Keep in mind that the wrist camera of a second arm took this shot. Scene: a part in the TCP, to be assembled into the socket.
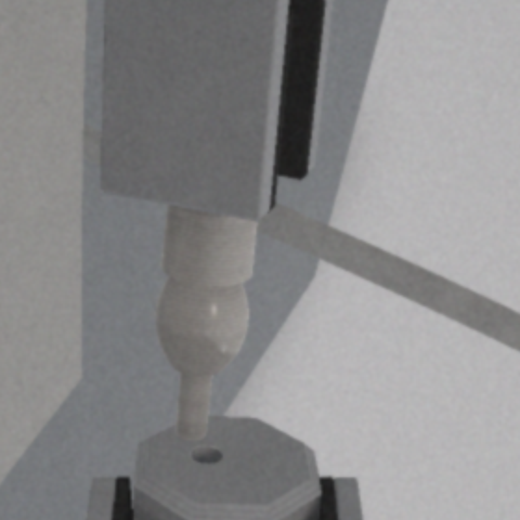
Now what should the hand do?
Move the part 2.4 mm right and 3.7 mm away from the camera. Then guide it straight in.
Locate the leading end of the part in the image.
(190, 433)
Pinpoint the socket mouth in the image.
(206, 454)
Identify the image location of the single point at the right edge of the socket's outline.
(222, 455)
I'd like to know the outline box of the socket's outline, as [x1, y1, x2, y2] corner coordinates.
[190, 445, 222, 462]
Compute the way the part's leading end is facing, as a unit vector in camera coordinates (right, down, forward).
[-0.11, 0.85, 0.51]
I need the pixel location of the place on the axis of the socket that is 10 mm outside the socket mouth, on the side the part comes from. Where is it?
(210, 393)
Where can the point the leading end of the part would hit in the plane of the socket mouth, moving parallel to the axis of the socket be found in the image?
(188, 467)
